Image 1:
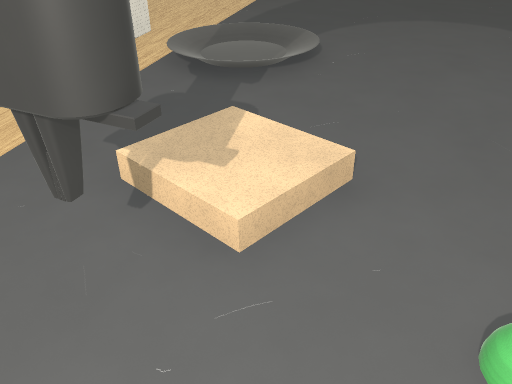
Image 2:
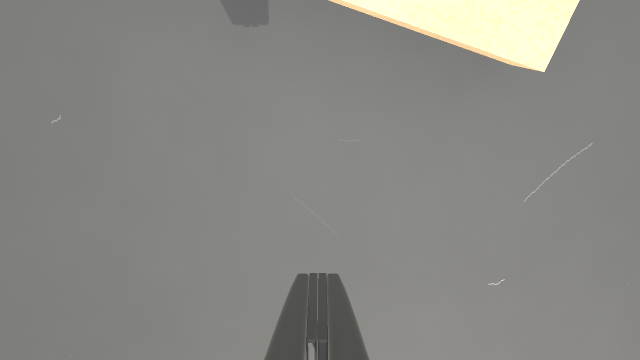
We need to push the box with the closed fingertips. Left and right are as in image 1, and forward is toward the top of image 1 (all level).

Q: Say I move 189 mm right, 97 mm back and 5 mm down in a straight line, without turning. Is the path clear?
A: Yes
